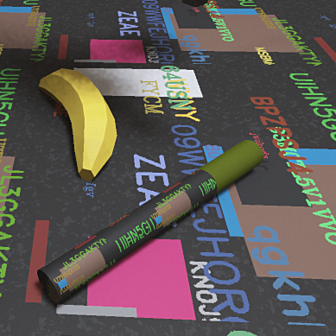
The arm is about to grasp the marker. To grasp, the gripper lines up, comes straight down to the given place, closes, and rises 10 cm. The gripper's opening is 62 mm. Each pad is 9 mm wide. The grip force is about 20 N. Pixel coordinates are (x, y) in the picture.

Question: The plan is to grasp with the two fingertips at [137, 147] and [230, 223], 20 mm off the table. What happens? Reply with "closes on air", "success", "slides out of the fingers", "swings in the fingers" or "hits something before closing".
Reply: closes on air
